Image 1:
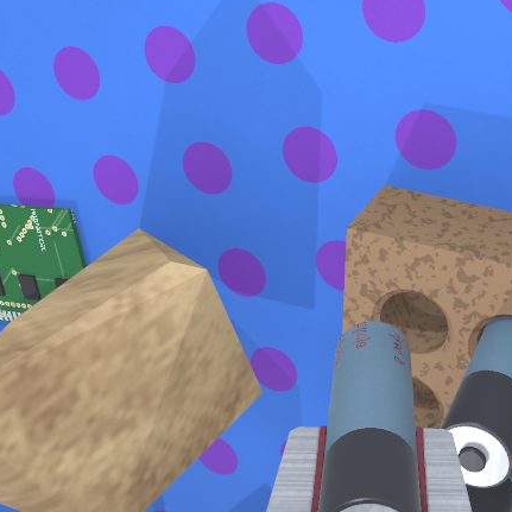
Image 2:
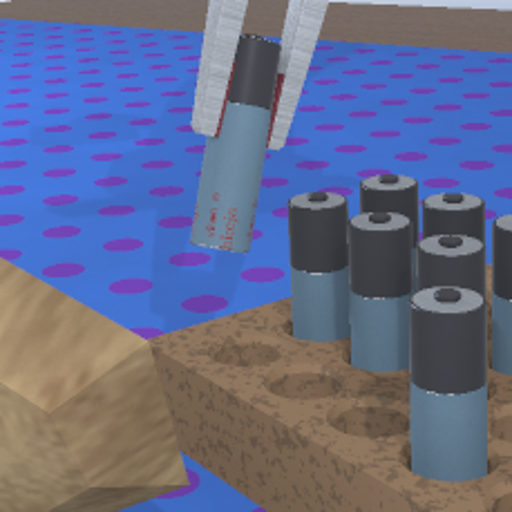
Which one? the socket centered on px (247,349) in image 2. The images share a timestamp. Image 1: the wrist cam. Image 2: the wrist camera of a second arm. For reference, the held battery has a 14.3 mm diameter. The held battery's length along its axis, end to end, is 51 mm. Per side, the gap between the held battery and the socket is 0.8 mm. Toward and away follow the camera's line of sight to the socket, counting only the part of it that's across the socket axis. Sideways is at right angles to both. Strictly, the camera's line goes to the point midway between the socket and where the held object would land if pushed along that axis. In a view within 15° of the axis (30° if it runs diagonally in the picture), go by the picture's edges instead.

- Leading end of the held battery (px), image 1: [372, 354]
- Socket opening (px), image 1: [411, 327]
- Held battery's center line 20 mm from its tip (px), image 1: [371, 414]
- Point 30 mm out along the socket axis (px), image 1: [360, 413]
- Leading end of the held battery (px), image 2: [219, 248]
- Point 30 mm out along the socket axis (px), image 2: [241, 228]
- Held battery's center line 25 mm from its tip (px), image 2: [235, 144]
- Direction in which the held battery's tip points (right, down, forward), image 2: [-0.16, 0.99, -0.06]
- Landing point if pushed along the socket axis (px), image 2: [224, 339]
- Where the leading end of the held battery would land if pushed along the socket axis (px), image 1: [411, 293]
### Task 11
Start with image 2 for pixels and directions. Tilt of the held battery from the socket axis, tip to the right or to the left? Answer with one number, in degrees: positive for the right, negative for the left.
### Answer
-12
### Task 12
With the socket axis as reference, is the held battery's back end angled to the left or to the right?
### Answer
Right
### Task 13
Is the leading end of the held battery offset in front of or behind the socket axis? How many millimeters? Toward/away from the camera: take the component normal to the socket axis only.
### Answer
Behind, 6.8 mm
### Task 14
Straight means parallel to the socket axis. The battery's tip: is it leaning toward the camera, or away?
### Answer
toward
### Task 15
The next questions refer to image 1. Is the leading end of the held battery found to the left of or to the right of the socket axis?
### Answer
Left
